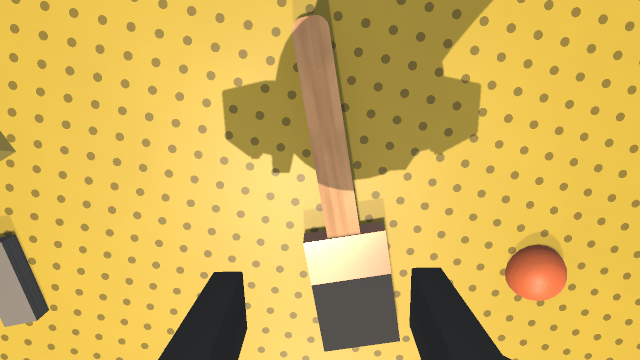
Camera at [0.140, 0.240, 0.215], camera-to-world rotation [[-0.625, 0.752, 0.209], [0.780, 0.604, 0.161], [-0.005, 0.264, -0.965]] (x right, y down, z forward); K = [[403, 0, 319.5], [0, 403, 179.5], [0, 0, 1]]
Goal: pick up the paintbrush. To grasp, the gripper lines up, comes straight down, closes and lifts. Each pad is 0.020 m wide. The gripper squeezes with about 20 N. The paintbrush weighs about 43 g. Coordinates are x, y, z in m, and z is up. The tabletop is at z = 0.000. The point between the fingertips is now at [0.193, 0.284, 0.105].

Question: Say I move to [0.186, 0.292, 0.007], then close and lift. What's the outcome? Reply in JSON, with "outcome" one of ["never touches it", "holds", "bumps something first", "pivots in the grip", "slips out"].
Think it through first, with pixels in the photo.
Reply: Open fingertips: [298, 201] and [392, 199]
Their height above the table: 0.007 m
Way in: clear.
The fingers overlap it by 0.005 m from their tips.
Width at the pads: 0.019 m
Once gripped, the pads press on it head-on.
Weight: about 43 g
Center of mass: [342, 228], 0.016 m horizontally from the middle of where it's gripped
The pads can hold that.
Answer: {"outcome": "holds"}
